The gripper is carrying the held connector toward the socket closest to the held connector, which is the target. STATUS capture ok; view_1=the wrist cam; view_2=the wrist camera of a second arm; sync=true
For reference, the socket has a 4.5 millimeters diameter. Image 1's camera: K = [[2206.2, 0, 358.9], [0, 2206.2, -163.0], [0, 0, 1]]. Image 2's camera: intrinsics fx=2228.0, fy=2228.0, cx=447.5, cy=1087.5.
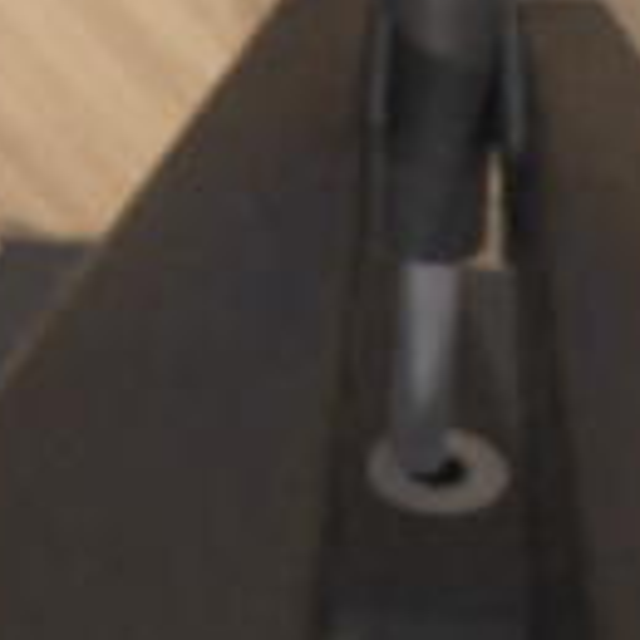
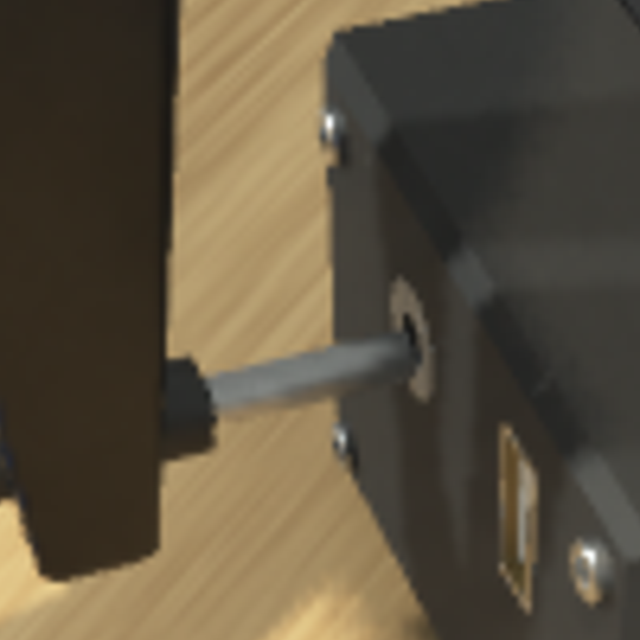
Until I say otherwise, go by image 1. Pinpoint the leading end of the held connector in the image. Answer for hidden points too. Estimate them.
(416, 463)
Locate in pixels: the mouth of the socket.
(437, 470)
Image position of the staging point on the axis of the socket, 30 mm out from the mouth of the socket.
(465, 83)
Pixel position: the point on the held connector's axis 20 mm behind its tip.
(434, 210)
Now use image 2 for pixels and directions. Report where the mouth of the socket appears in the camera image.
(412, 340)
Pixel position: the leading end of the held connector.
(413, 353)
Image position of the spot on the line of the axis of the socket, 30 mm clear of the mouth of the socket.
(55, 425)
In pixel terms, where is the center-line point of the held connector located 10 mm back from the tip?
(296, 380)
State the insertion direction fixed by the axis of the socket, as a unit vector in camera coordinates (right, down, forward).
[0.93, -0.29, 0.21]
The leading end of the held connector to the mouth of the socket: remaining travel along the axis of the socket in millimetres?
0.4 mm
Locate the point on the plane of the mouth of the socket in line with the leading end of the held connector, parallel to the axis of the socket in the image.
(418, 351)
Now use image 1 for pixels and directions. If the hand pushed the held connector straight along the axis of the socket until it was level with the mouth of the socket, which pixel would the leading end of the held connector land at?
(416, 468)
